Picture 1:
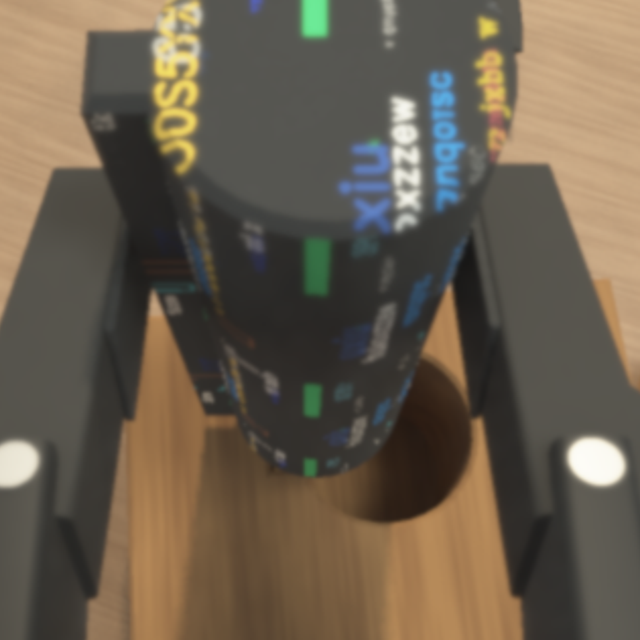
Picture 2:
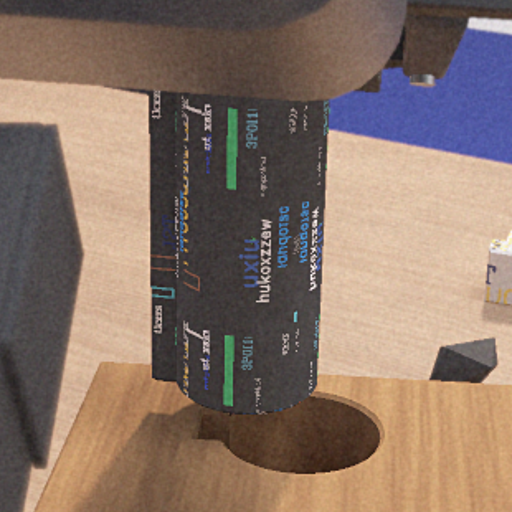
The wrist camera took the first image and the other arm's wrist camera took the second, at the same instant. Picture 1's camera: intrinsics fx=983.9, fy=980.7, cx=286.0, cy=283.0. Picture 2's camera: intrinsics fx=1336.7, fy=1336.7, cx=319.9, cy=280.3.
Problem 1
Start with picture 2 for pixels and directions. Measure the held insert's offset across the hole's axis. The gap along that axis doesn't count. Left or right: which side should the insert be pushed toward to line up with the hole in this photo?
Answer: right
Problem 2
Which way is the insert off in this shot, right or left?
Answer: It's off to the left.
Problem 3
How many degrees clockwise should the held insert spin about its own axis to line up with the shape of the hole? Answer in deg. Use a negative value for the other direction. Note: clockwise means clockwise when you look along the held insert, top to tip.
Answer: -5
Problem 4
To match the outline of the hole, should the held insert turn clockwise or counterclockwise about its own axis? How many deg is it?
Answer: counterclockwise, 5 deg
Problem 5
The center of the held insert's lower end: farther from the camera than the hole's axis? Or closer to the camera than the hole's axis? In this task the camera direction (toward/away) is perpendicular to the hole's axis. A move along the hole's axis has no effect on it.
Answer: farther
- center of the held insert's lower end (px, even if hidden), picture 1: (315, 396)
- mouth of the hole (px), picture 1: (383, 431)
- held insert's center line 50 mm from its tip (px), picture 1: (319, 315)
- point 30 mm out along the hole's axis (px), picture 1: (396, 395)
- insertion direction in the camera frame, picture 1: [0.02, 0.35, 0.94]
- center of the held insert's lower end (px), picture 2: (246, 383)
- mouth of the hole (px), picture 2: (301, 429)
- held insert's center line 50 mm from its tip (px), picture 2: (251, 179)
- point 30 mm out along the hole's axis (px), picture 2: (305, 311)
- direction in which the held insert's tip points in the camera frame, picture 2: [-0.04, 0.92, 0.39]
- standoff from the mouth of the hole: 7.7 mm
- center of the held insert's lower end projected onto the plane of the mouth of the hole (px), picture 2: (246, 412)
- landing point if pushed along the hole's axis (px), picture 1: (315, 405)
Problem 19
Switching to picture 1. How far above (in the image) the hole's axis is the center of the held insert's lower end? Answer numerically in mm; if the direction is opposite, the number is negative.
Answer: +5.5
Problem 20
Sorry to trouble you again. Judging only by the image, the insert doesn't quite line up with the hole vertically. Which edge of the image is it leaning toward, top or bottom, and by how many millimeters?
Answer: Top, 5.5 mm
